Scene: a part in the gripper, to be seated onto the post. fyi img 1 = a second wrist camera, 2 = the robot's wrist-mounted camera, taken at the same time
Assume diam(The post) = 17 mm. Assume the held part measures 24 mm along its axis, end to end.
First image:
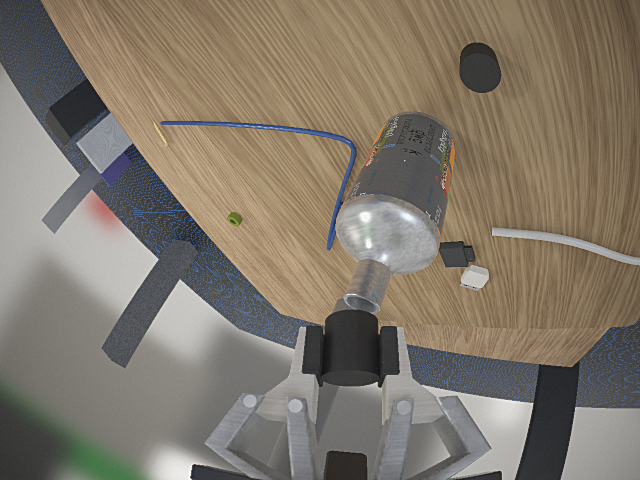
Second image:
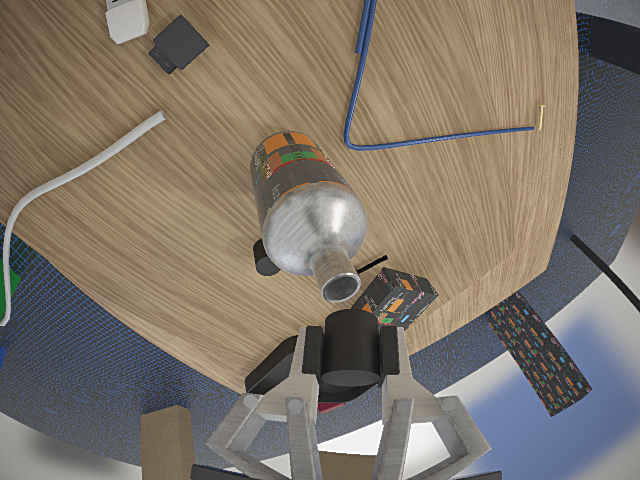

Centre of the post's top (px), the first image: (361, 304)
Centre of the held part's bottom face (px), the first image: (351, 322)
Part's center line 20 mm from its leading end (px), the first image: (350, 369)
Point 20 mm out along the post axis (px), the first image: (344, 345)
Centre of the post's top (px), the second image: (341, 289)
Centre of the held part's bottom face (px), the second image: (351, 321)
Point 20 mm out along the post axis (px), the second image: (358, 328)
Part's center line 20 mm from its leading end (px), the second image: (350, 368)
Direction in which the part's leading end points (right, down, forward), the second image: [0.07, -0.73, 0.68]
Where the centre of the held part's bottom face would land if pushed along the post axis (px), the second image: (342, 300)
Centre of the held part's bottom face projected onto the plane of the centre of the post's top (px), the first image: (361, 297)
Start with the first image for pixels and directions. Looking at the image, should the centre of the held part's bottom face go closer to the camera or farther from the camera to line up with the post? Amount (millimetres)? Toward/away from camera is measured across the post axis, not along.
Farther, 7.3 mm
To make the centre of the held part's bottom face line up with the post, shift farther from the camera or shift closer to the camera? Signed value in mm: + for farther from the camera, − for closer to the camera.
+7.3
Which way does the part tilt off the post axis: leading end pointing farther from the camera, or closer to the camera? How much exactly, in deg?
Farther, 10°
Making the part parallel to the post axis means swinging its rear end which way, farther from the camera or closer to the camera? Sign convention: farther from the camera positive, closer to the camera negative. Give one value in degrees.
+10
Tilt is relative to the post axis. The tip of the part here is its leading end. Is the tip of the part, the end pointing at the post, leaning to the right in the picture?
No
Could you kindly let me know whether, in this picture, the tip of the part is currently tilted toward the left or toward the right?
The tip is tilted toward the left.
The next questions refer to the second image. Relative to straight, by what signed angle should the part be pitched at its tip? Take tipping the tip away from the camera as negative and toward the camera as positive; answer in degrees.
-2°
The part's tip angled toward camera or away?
toward
